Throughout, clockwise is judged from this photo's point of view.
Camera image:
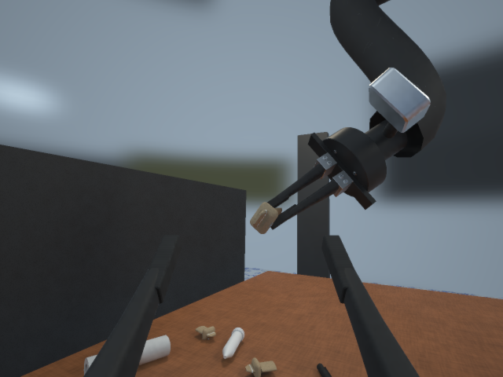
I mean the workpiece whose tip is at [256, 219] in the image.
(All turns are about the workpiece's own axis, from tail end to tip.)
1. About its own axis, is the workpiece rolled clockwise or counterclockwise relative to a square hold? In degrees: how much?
counterclockwise, 14°
